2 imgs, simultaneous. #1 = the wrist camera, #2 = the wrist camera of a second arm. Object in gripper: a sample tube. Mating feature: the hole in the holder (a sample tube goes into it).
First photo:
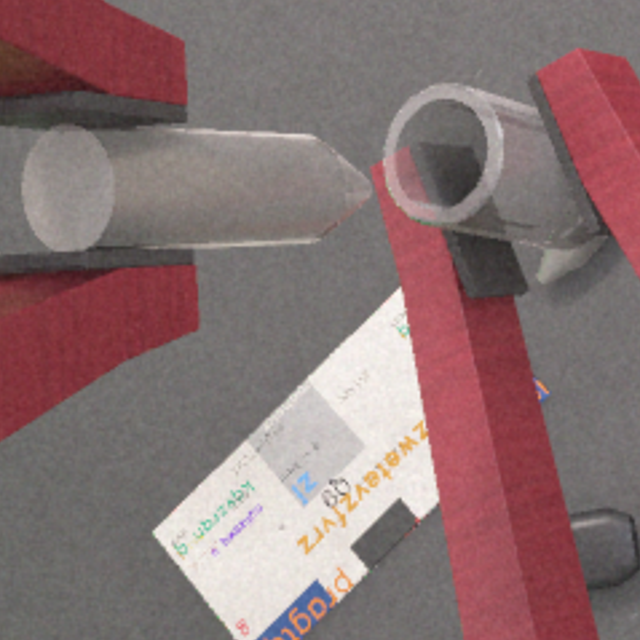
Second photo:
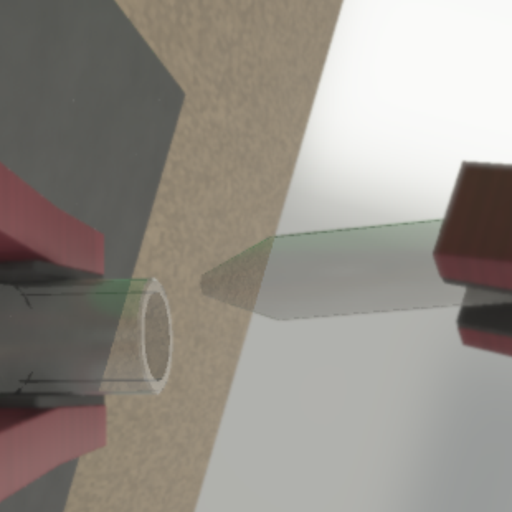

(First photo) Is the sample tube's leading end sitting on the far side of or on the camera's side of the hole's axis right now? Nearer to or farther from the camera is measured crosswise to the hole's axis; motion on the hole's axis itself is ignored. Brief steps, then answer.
The first photo: tip at [361, 189], hole at [440, 154]
The second photo: tip at [203, 285], hole at [157, 336]
Let g be the gap along the axis, d the offset away from the first photo's camera, and s the offset downward in the first photo
s ≈ 6.3 mm
In the first photo it looks 8.2 mm out along the axis: 0.58 g + 0.82 d - 0.02 s = 8.2
In the second photo it looks 7.1 mm out along the axis: 0.96 g + 0.18 d - 0.22 s = 7.1
Solving: g = 8.0 mm, d = 4.5 mm
So: Far side
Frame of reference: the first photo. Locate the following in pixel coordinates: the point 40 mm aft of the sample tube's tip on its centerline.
[123, 189]
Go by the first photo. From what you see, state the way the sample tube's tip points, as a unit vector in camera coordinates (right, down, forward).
[0.53, -0.03, 0.85]
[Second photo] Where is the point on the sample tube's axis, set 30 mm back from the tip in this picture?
[400, 267]
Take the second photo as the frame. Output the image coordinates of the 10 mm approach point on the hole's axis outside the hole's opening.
[221, 335]
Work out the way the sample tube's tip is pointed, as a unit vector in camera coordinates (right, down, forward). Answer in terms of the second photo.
[-0.97, 0.06, 0.24]
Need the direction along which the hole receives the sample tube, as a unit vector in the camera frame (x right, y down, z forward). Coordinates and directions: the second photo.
[-0.99, 0.01, 0.13]
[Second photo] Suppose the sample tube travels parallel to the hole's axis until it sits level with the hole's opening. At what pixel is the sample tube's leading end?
[152, 286]
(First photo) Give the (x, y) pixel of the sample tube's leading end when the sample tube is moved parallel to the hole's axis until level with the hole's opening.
[399, 197]
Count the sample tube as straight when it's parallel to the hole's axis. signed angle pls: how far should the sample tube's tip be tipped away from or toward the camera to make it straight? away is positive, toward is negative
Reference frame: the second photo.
-6°
